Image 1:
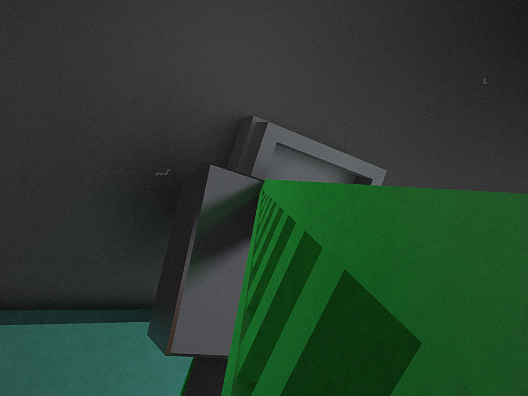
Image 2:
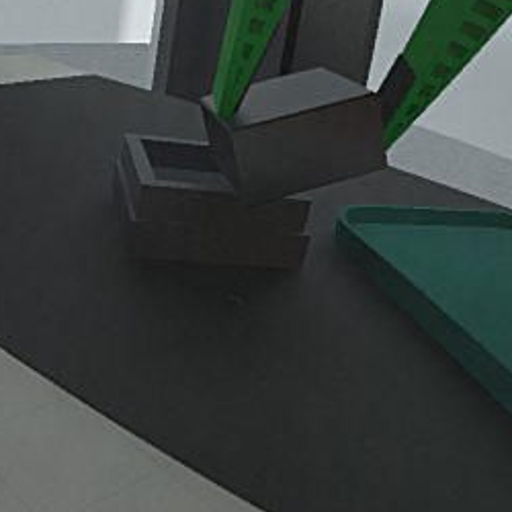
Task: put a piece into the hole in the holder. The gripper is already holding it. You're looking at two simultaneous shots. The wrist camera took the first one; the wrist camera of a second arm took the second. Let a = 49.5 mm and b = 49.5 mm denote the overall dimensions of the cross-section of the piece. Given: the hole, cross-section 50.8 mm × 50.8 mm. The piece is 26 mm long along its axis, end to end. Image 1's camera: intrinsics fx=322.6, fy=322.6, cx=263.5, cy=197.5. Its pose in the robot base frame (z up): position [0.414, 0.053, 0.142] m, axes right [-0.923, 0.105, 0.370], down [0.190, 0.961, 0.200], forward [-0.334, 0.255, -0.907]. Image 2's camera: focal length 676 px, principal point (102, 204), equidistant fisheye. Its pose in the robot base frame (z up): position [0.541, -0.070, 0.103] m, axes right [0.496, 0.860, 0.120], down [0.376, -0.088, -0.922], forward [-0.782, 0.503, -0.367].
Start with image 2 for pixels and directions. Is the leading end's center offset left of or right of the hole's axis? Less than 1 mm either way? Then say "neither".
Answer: Right
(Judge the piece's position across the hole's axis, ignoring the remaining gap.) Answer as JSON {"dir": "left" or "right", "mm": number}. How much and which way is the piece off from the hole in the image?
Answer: {"dir": "right", "mm": 30.7}
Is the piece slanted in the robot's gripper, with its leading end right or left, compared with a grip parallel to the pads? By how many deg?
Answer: 32 degrees right
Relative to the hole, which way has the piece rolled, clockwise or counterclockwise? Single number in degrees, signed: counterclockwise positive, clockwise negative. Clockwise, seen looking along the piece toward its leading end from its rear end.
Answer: 0
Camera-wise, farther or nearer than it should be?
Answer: Nearer
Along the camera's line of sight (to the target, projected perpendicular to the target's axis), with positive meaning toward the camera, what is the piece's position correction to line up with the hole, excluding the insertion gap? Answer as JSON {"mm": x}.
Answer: {"mm": -22.4}
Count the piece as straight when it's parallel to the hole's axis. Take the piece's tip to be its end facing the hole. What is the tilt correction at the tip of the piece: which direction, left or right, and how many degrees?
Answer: Left, 21°
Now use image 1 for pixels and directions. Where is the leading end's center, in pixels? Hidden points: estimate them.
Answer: (234, 265)
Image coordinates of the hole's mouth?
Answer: (308, 218)
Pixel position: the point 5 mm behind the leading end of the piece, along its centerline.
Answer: (240, 265)
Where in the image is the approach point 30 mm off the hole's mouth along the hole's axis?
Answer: (352, 241)
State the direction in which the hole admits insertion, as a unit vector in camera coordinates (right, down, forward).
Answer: [-0.37, -0.20, 0.91]
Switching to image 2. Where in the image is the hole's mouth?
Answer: (211, 163)
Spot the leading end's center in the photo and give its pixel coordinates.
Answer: (295, 165)
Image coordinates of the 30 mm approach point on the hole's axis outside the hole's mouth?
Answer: (224, 89)
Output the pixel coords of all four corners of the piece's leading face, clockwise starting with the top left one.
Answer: (216, 163), (331, 131), (384, 168), (248, 207)
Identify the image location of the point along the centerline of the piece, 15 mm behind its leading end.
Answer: (287, 125)
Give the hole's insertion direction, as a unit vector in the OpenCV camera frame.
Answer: [-0.12, 0.92, 0.37]
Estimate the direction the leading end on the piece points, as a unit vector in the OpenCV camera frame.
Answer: [0.26, 0.90, 0.35]
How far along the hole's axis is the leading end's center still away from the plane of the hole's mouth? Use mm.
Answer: 12.4 mm
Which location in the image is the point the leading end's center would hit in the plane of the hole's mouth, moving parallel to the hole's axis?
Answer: (287, 198)
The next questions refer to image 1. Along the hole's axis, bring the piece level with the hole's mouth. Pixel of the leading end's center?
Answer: (225, 252)
